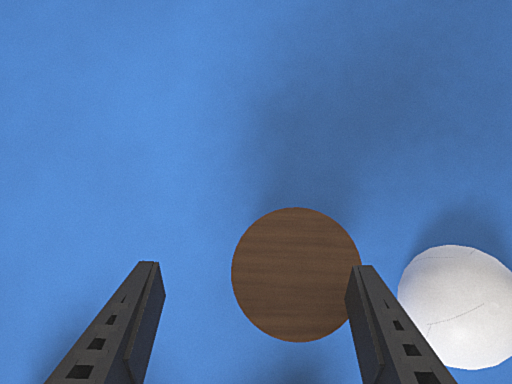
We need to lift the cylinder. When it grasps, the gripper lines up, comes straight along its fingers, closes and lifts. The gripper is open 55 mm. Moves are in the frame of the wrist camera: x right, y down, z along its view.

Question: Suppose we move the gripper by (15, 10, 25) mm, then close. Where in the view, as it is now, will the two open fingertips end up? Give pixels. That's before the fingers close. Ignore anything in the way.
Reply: (221, 288) and (371, 291)

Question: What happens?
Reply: It's held firmly, and lifts cleanly.

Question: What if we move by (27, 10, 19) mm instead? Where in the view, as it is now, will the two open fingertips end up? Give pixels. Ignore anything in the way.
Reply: (254, 294) and (411, 297)

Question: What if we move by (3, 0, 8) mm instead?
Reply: (178, 272) and (350, 276)

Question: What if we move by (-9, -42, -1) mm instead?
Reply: (132, 138) and (318, 141)

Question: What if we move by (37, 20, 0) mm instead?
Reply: (287, 346) and (472, 350)

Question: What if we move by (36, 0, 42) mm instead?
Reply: (276, 254) and (409, 256)

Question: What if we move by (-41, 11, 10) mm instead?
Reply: (44, 304) and (213, 308)

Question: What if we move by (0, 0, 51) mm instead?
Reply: (192, 251) and (318, 254)
